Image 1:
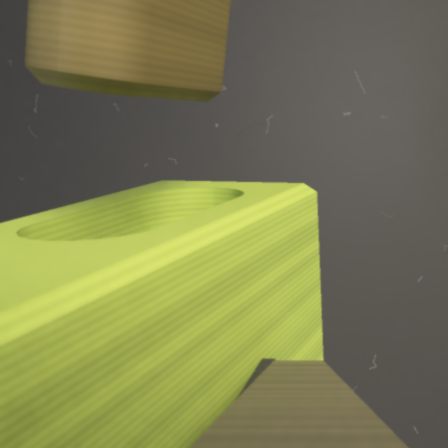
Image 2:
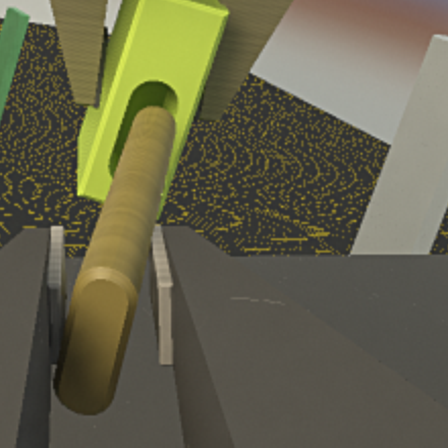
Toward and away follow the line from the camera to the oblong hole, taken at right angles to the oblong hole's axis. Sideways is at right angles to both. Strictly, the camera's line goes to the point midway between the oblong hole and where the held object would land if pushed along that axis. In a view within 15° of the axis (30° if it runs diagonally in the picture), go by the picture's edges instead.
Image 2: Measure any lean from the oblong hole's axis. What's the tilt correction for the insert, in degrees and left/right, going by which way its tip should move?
9.4° left
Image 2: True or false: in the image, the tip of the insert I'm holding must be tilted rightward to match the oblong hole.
False
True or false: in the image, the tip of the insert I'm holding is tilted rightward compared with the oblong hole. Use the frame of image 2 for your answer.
True
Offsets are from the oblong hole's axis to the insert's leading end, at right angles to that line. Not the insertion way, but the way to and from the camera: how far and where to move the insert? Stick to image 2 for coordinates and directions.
1.6 mm closer to the camera
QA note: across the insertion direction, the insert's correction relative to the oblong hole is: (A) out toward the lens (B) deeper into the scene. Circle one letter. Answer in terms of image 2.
A
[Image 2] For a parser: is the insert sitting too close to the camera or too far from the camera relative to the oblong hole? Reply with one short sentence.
It is too far from the camera.
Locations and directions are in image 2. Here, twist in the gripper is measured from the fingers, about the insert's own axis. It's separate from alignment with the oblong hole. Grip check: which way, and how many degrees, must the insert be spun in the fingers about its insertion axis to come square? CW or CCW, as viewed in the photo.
CCW 13.9°
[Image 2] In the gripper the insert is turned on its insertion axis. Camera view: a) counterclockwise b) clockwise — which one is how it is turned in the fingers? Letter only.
b
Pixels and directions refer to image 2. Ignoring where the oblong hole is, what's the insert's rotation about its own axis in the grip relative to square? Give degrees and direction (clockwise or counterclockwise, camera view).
13.9° clockwise
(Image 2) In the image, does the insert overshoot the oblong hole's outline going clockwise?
No.
